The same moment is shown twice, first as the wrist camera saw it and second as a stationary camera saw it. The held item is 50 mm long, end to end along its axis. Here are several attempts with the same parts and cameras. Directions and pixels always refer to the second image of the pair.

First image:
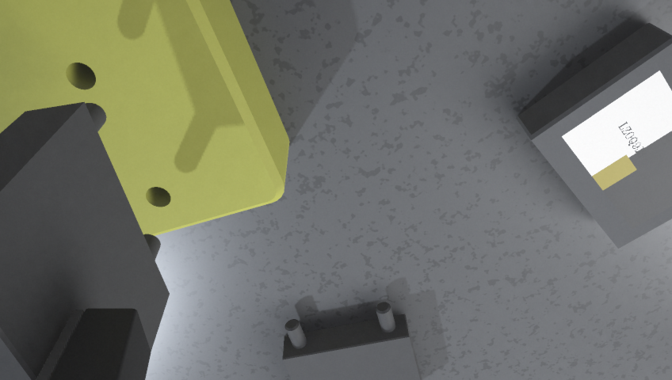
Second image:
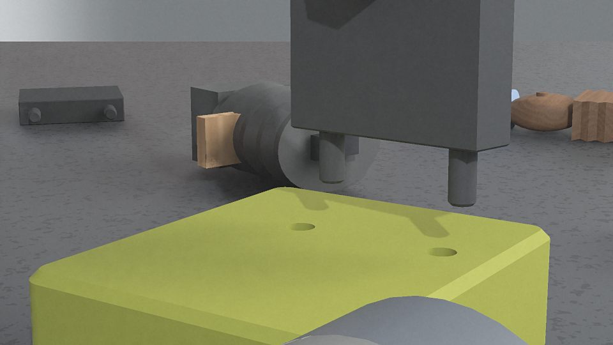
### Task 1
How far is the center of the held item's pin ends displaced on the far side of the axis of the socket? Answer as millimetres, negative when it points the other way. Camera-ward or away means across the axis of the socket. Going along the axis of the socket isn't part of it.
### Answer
-1.8
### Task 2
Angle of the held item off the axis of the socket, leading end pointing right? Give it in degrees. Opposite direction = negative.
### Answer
0
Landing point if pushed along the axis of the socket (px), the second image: (392, 241)
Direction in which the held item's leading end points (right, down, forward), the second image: [0.00, 0.98, 0.18]
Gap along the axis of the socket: 9.5 mm

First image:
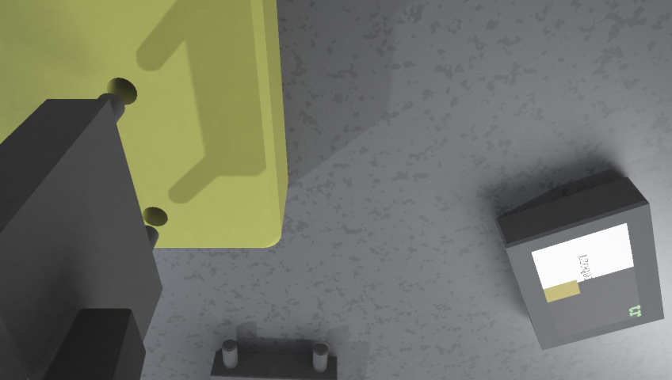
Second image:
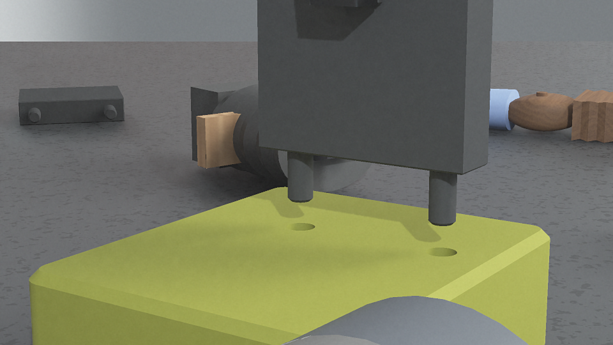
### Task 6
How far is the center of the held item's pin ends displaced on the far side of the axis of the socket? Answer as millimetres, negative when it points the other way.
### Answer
0.0
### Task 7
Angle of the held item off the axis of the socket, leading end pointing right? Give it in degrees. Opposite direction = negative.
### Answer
0
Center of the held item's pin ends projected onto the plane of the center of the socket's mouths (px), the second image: (368, 238)
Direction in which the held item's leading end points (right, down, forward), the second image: [0.00, 0.98, 0.22]
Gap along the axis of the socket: 5.4 mm

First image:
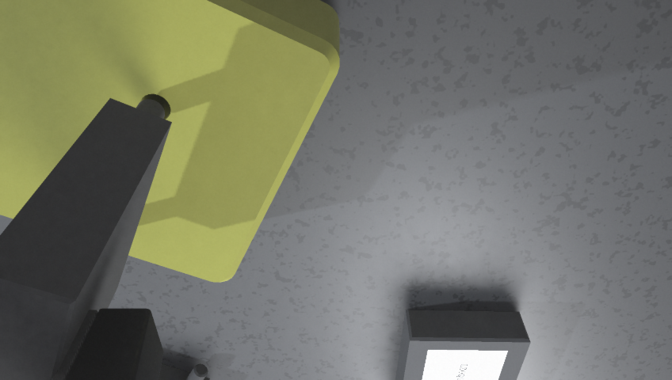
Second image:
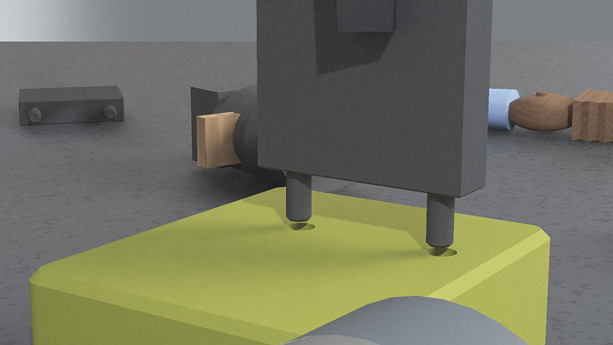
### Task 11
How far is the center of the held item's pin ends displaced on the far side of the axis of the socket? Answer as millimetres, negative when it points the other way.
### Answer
-0.1
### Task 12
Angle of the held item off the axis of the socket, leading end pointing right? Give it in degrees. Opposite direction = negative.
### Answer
0
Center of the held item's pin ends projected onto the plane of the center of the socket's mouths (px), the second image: (366, 238)
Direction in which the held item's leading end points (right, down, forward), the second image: [0.00, 0.98, 0.22]
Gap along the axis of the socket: 1.4 mm

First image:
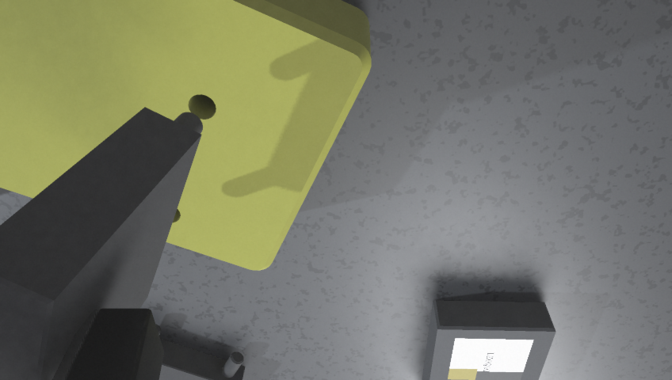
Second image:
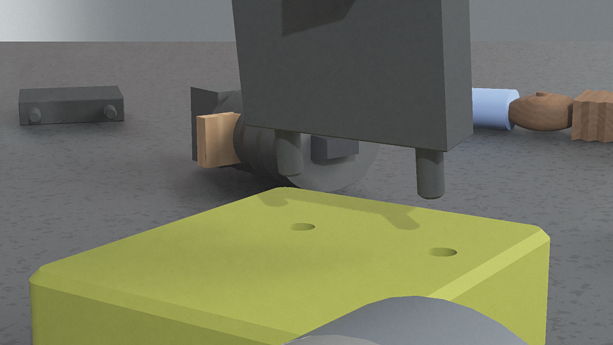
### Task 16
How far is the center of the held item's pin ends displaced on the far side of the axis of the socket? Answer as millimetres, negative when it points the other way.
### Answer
1.1
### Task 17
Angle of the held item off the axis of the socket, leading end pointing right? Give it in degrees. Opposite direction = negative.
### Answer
4
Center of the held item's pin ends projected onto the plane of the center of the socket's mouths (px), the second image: (358, 237)
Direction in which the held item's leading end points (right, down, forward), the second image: [0.08, 0.94, 0.34]
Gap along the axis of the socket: 10.4 mm

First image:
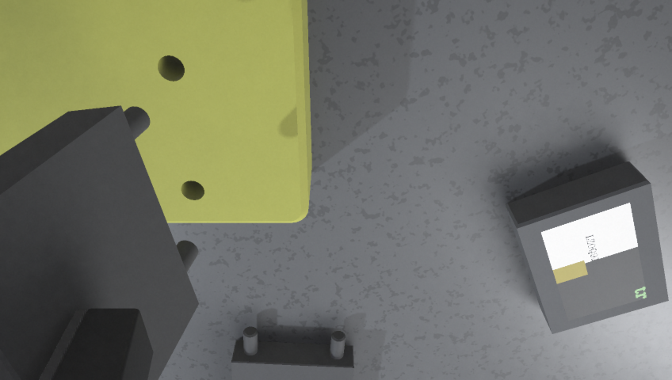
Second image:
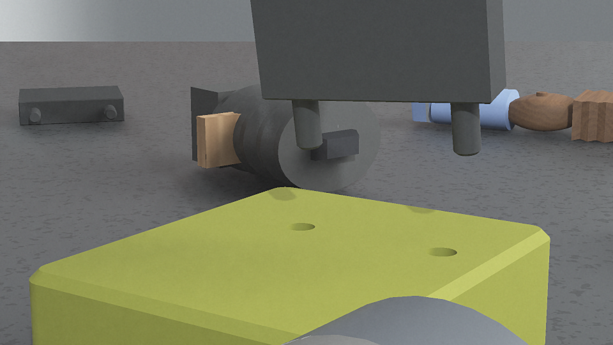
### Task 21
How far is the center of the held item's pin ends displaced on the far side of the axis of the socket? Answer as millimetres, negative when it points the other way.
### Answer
-1.5
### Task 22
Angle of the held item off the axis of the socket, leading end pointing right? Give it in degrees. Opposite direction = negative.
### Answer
5
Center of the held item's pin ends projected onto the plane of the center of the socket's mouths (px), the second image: (385, 241)
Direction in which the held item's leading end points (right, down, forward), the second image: [0.10, 0.94, 0.33]
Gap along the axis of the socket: 17.7 mm
